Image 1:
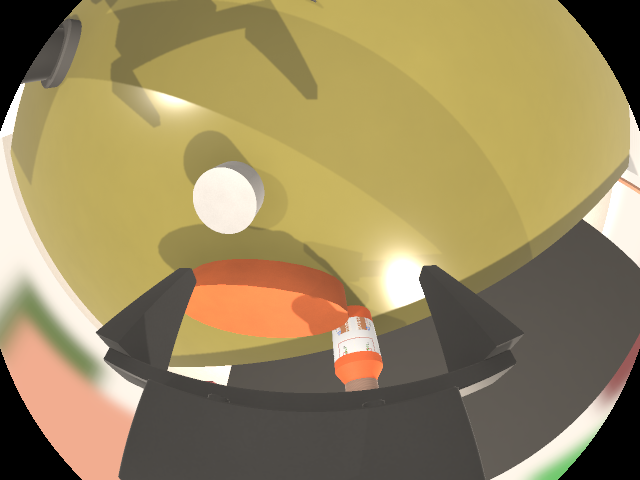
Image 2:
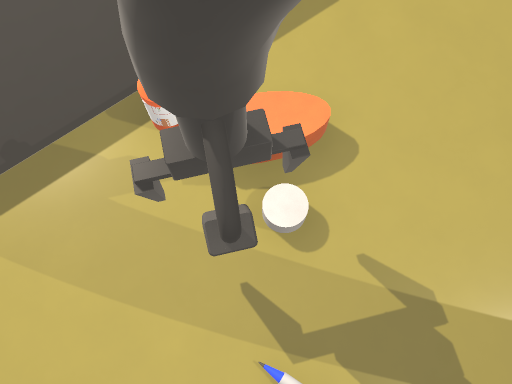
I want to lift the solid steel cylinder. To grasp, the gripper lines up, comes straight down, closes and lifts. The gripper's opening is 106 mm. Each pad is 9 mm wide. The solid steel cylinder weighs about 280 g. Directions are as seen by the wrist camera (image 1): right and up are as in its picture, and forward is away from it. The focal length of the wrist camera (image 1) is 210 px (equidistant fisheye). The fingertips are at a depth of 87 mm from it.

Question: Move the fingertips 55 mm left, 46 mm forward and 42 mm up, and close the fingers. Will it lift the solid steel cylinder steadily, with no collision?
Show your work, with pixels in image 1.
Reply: Open fingertips: (171, 206) and (307, 197)
Their height above the table: 11 mm
Way in: clear.
The fingers overlap it by 11 mm from their tips.
Width at the pads: 44 mm
Once gripped, the pads press on it head-on.
Weight: about 280 g
Center of mass: (229, 196), 3 mm horizontally from the middle of where it's gripped
The pads can hold that.
Answer: Yes

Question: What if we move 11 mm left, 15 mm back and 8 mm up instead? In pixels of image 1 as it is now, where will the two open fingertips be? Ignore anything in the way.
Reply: (157, 259) and (413, 258)

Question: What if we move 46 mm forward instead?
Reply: (231, 264) and (389, 262)
